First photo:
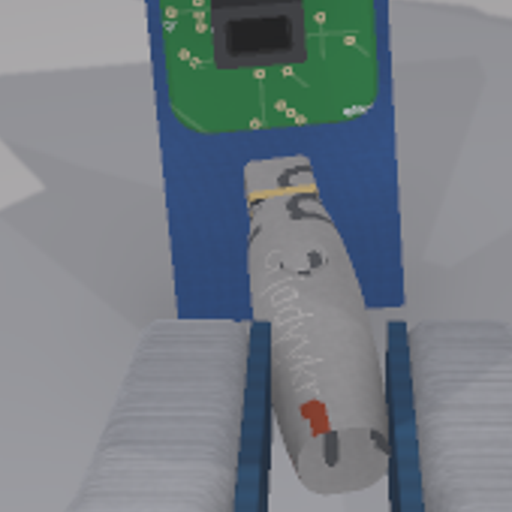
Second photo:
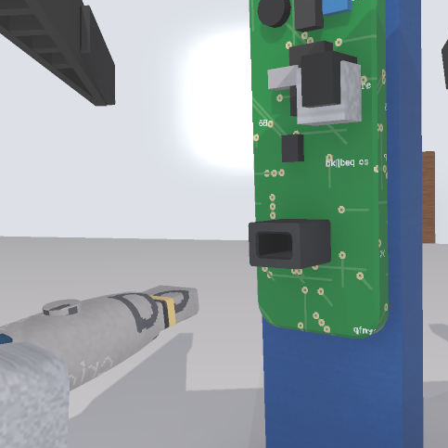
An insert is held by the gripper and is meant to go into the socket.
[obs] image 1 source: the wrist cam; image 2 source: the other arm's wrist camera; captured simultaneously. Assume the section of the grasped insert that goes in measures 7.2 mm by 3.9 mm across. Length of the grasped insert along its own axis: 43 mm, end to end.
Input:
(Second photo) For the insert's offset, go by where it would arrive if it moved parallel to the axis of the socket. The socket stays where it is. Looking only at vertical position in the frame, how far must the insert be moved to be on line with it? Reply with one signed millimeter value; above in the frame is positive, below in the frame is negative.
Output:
+5.5 mm

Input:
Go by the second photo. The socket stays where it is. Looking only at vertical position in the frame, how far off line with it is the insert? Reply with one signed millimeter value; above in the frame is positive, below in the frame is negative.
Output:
-5.5 mm

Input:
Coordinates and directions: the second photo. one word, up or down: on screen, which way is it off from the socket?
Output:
down

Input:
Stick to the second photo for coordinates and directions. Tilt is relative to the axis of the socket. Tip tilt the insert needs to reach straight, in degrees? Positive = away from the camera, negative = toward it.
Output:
-3.8°

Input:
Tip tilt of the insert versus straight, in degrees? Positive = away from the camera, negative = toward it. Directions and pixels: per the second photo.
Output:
+3.8°

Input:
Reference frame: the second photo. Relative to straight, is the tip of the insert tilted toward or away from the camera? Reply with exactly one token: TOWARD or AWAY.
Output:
AWAY

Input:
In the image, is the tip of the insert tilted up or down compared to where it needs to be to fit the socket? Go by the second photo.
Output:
up

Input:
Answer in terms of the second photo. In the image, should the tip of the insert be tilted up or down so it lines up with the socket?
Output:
down
